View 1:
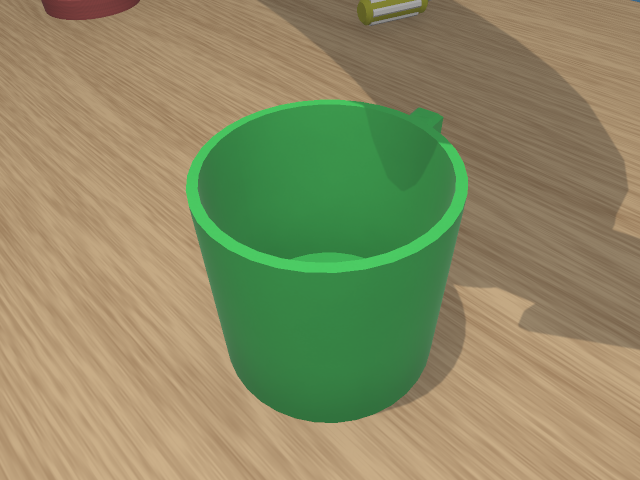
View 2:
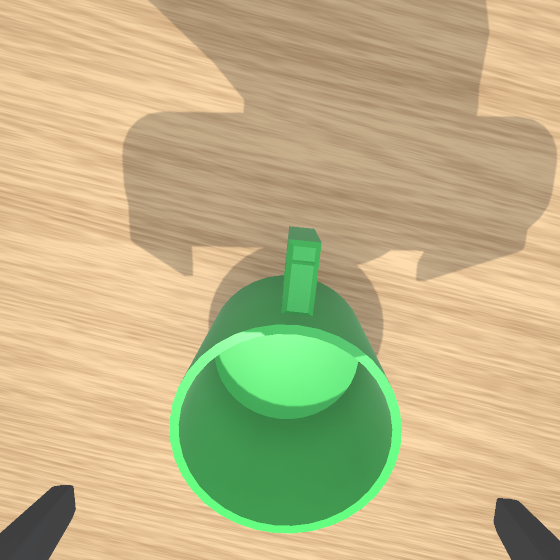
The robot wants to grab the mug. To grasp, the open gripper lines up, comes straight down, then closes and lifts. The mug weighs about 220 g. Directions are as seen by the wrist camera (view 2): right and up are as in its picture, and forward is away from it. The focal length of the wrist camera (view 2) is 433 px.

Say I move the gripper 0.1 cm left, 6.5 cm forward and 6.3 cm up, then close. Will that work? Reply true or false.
true

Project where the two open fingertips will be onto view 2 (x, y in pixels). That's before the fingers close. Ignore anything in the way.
(153, 247) and (407, 252)

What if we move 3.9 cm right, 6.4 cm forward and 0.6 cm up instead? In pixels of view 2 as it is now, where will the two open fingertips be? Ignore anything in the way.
(257, 399) and (514, 405)
